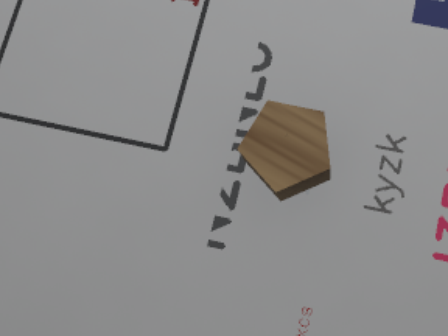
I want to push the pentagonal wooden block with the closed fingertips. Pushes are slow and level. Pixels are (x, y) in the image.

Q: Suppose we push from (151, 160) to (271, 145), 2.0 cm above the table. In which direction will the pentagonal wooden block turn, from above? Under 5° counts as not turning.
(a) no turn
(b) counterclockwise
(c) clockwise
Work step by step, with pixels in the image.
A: In the image, it goes mostly right.
The center of mass is at (289, 151). Projected to the push's height, it's at (287, 147).
The push's line passes through the center of mass.
Pushing right, through the center of mass, slides it with almost no turn.
Answer: a
